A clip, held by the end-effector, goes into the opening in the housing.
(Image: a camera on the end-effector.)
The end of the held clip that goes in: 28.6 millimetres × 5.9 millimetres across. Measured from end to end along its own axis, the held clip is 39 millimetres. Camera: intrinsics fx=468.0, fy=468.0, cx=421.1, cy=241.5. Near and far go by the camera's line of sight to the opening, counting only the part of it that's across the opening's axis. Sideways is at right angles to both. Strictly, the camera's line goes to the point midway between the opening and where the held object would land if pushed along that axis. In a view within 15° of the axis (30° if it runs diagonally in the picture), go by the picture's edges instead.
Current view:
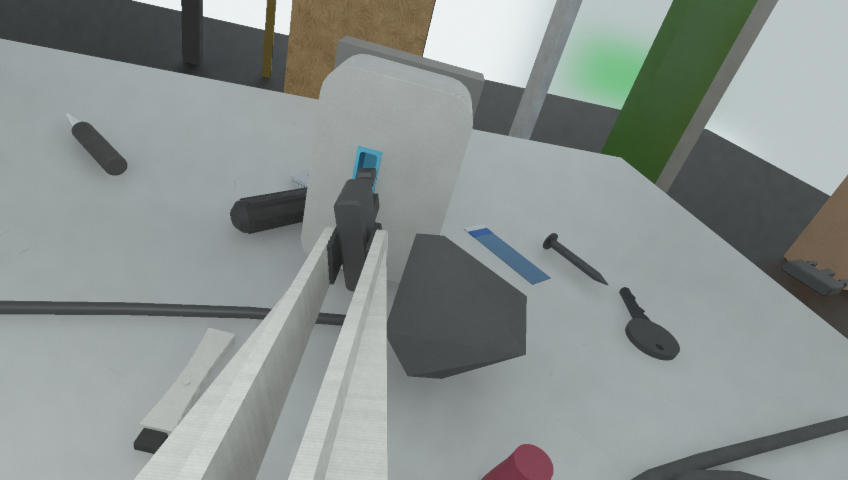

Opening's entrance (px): [362, 188]
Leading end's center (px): [371, 199]
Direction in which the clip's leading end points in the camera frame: [0.05, -0.48, 0.88]
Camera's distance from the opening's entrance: 18.4 cm
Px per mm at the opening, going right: 2.6
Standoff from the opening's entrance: 0.0035 m
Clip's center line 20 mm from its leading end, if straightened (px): [361, 224]
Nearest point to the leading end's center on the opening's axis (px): [360, 192]
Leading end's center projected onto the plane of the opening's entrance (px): [373, 196]
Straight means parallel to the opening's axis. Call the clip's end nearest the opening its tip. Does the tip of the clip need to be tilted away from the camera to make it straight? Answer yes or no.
no
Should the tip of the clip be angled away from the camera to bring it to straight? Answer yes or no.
no
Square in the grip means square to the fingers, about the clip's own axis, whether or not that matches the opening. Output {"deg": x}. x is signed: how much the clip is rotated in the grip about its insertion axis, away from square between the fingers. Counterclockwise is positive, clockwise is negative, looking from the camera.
{"deg": 5.4}
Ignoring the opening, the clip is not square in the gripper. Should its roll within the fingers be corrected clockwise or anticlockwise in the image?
Clockwise
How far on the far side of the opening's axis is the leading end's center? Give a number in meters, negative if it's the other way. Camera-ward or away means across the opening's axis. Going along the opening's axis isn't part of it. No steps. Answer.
+0.0012
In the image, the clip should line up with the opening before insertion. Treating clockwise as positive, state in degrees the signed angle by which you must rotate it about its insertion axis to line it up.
+16.8°
